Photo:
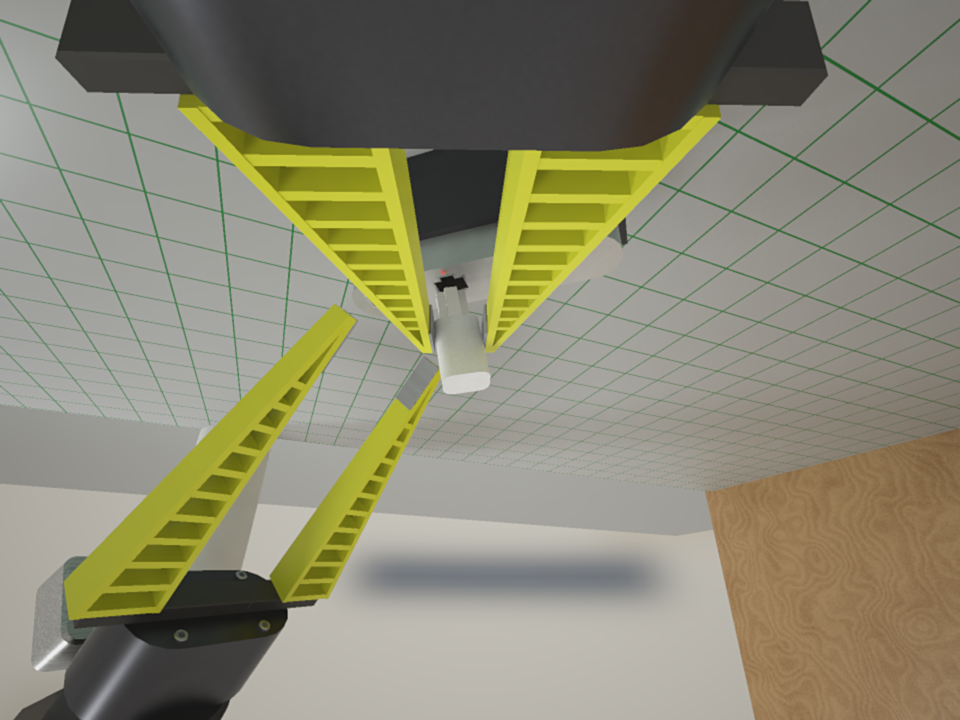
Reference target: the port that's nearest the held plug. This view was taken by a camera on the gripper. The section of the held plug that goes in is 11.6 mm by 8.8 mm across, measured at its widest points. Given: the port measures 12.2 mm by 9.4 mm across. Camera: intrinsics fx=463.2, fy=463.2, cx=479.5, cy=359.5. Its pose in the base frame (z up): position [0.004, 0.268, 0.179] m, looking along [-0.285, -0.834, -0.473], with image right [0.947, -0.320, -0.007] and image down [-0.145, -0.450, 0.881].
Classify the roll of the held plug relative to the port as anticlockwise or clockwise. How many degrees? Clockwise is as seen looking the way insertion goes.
21° clockwise

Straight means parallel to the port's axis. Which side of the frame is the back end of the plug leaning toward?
Right

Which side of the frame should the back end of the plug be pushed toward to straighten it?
Left

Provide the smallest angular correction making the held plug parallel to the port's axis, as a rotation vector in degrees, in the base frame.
[1, -11, 0]

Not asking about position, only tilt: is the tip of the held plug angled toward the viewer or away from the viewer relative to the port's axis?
Away

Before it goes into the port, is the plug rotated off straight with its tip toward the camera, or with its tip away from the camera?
It's rotated with its tip away from the camera.

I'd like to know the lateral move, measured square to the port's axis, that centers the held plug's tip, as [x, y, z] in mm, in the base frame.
[2.3, 4.8, 0.0]

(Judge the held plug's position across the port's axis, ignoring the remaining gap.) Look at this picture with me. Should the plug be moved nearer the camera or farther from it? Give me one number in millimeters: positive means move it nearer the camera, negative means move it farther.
+5.3 mm
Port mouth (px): (451, 285)
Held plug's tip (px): (450, 295)
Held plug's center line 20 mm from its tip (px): (457, 335)
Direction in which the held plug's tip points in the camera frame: [-0.17, -0.83, 0.53]
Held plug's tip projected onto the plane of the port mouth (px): (450, 293)
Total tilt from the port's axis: 11°
